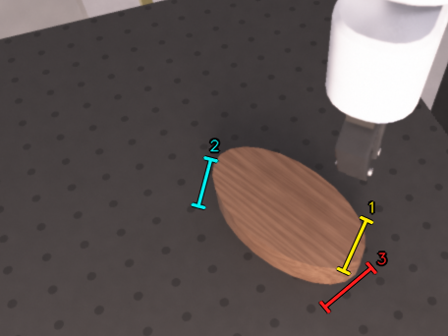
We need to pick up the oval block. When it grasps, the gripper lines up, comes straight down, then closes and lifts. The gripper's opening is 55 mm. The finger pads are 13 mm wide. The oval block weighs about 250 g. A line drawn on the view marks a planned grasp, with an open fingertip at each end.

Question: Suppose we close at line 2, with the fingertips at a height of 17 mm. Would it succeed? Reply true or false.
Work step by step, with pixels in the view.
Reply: Open fingertips: [198, 206] and [210, 159]
Way in: clear.
Between the pads: nothing. They close 3 mm to the side of it.
Answer: false
